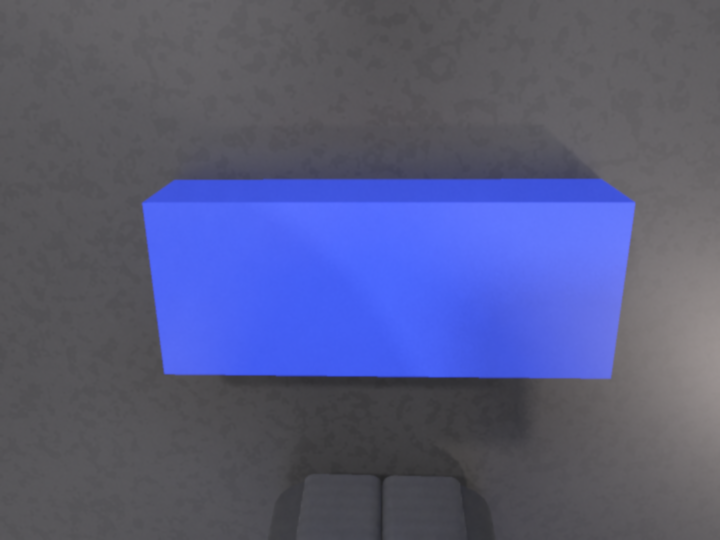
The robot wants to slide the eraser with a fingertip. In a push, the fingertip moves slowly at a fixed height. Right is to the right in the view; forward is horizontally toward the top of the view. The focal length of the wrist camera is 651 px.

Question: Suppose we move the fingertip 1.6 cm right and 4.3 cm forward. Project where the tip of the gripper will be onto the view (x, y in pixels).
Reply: [508, 261]

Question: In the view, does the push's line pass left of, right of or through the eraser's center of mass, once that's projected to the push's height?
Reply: Right of it

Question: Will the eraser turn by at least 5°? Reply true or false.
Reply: true
